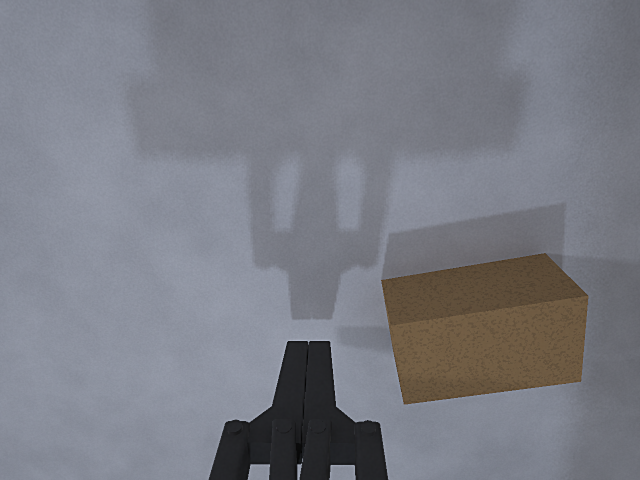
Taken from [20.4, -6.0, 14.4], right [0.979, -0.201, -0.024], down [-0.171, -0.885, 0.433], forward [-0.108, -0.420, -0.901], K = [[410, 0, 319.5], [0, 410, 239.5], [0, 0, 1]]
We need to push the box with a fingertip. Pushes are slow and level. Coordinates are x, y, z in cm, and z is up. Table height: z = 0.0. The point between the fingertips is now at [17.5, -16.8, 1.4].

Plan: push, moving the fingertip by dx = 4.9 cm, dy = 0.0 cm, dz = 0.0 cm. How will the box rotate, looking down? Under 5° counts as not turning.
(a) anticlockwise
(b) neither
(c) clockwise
b

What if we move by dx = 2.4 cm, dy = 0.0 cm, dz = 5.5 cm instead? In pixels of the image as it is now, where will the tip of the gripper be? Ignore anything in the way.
[385, 471]
